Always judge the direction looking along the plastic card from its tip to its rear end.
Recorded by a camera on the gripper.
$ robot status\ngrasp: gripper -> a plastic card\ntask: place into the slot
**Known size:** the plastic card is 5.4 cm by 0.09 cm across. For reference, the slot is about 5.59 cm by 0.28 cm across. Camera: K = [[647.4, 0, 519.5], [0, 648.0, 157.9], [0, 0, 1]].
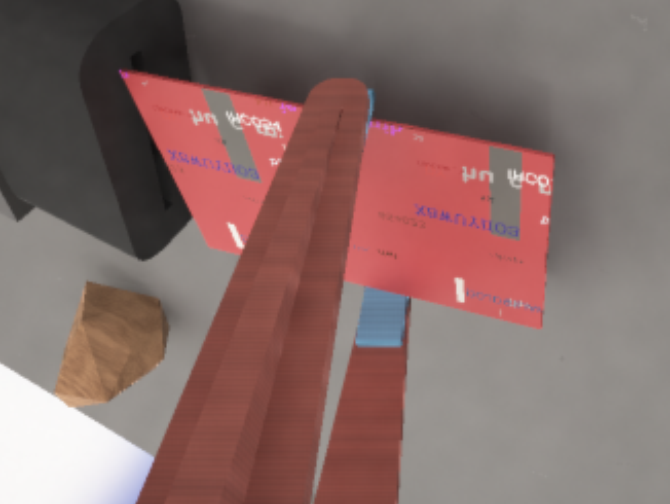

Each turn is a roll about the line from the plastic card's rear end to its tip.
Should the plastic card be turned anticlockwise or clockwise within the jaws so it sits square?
clockwise
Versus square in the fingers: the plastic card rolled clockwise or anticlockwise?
anticlockwise
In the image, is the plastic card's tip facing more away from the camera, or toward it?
away
